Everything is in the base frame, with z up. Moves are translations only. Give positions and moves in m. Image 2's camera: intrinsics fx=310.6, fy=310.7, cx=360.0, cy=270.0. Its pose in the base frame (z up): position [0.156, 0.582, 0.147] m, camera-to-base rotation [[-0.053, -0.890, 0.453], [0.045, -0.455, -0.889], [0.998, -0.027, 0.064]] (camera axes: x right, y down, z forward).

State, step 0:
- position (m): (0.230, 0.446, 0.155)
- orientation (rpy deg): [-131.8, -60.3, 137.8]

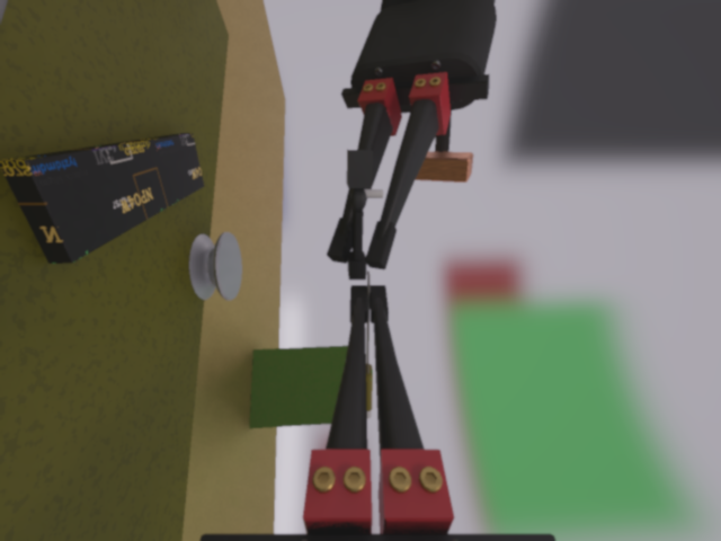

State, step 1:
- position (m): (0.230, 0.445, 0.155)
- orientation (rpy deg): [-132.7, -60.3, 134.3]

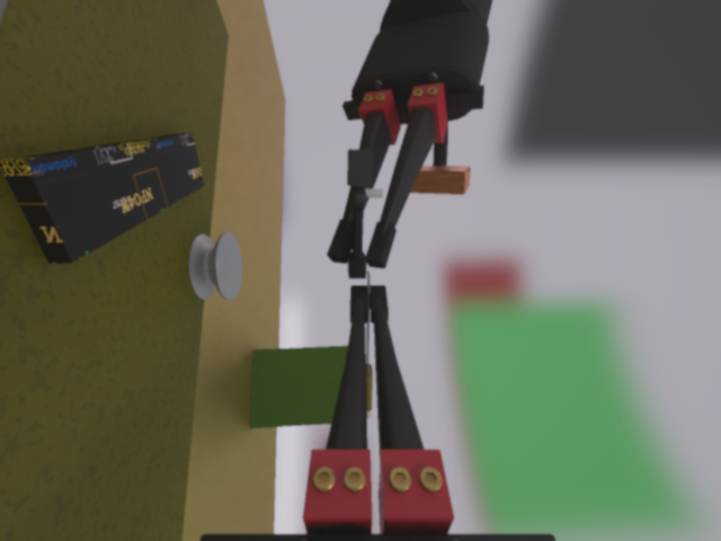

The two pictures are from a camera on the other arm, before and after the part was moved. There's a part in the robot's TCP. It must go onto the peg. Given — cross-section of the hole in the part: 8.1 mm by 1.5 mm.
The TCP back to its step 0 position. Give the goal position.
(0.230, 0.446, 0.155)
